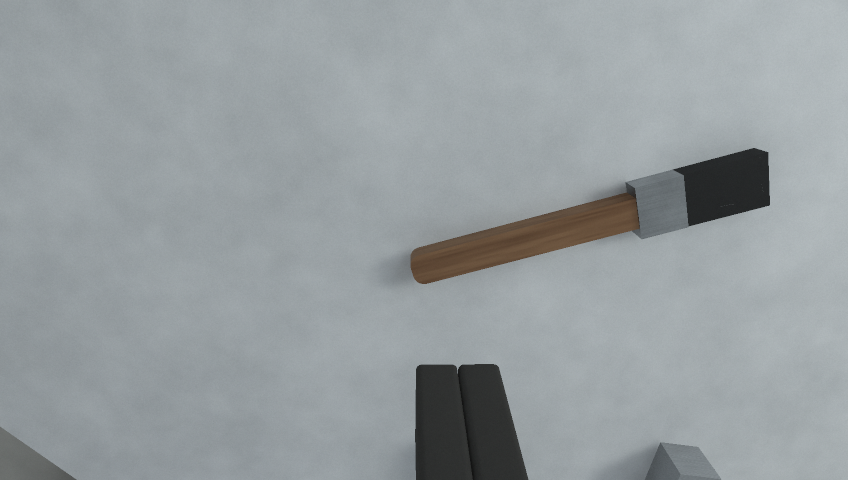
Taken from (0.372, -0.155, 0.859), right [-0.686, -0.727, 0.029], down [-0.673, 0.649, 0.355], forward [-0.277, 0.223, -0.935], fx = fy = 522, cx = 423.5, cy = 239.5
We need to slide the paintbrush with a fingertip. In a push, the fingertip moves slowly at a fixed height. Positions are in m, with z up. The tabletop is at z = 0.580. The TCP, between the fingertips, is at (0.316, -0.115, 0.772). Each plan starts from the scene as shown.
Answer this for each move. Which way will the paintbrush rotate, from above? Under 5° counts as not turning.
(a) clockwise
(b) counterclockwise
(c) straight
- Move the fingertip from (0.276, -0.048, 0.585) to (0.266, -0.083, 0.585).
c
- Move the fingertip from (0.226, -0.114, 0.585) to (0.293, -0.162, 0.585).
a
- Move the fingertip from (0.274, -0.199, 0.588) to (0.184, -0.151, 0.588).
a
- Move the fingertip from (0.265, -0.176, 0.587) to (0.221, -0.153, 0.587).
b
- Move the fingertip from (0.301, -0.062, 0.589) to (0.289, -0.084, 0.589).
c
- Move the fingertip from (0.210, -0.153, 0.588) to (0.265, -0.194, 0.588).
a
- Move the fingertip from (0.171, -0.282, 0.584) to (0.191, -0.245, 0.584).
c
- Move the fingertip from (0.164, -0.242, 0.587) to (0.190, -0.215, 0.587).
c
